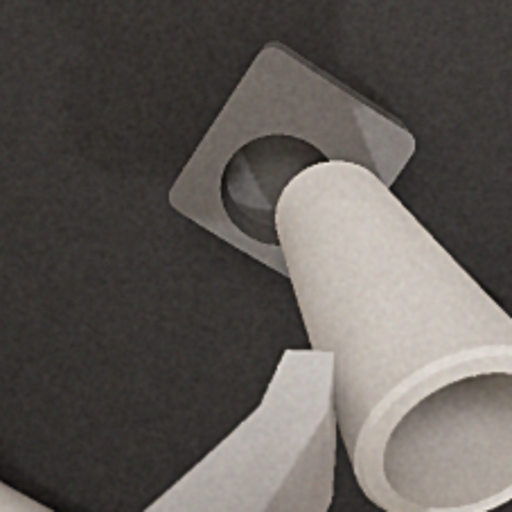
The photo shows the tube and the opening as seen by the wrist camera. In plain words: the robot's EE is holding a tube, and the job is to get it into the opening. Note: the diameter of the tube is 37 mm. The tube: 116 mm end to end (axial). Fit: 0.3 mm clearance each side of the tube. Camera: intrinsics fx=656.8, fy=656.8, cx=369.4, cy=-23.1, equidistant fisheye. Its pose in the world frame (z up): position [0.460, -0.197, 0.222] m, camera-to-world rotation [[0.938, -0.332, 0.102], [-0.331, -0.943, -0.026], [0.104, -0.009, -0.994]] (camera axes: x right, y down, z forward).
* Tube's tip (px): (334, 217)
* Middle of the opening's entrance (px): (279, 191)
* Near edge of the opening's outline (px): (277, 134)
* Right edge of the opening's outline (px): (338, 190)
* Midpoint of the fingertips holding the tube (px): (446, 397)
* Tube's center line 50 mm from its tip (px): (372, 283)
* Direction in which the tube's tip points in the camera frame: [-0.23, 0.02, 0.97]
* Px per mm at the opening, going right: 3.2
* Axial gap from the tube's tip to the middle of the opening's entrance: 3.6 mm
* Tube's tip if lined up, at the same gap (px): (279, 195)
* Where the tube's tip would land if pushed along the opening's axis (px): (333, 213)
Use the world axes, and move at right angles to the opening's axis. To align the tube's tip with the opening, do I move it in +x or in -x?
-x
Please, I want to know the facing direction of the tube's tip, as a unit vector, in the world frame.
[-0.13, 0.03, -0.99]
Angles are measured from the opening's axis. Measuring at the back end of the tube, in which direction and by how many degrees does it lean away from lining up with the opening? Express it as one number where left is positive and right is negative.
-7.5°
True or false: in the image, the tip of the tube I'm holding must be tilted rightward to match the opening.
True
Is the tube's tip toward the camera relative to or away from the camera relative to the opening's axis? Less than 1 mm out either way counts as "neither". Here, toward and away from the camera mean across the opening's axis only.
Away
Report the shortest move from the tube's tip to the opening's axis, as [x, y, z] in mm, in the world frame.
[-13.5, 12.9, 0.0]
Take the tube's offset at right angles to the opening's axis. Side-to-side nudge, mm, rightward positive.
-16.9 mm
